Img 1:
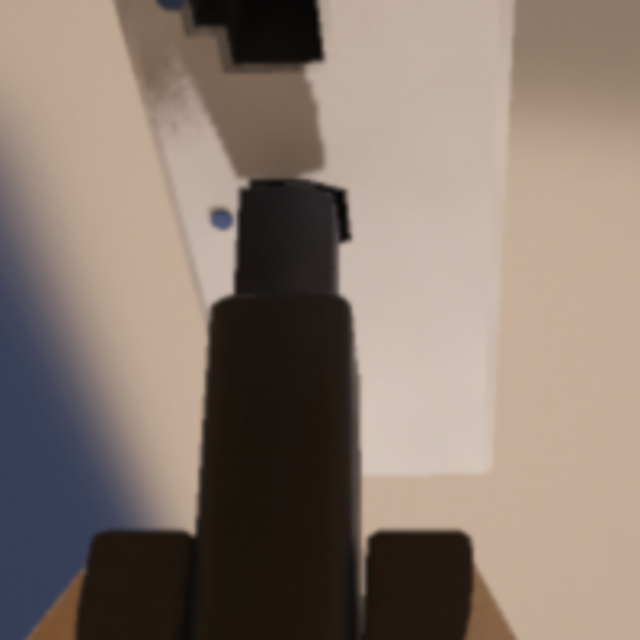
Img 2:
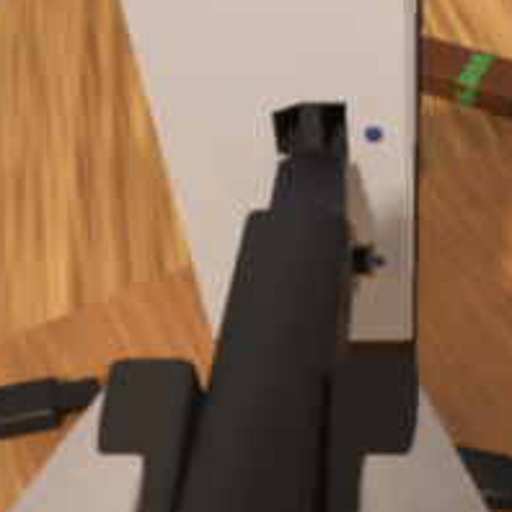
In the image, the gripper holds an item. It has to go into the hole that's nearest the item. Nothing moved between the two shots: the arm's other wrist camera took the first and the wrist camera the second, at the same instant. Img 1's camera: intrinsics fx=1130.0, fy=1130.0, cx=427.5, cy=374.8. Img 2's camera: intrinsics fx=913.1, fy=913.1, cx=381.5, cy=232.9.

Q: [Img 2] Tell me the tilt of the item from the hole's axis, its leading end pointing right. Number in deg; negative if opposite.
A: 3

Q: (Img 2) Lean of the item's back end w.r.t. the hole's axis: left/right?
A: Left

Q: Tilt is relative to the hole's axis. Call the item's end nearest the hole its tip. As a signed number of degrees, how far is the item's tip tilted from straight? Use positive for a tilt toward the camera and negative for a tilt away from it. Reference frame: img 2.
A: -6°

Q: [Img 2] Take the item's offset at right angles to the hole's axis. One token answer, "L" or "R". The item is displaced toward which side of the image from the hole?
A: R

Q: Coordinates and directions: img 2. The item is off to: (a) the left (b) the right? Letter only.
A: b

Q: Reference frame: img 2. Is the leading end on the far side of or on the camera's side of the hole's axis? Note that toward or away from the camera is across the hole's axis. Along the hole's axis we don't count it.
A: Far side

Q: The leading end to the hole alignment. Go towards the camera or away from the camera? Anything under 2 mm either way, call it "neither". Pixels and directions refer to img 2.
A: Towards
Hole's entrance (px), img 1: (302, 216)
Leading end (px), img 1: (291, 215)
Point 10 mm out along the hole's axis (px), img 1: (295, 306)
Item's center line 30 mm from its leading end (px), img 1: (283, 565)
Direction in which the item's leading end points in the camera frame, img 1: [-0.05, -0.86, 0.51]
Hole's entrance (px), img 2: (311, 133)
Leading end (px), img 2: (314, 180)
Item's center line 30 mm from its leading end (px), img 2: (278, 403)
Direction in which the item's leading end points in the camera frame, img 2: [0.05, -0.68, 0.73]
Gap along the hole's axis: 3.6 mm
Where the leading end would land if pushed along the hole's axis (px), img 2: (316, 157)
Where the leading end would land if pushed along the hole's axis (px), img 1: (294, 185)
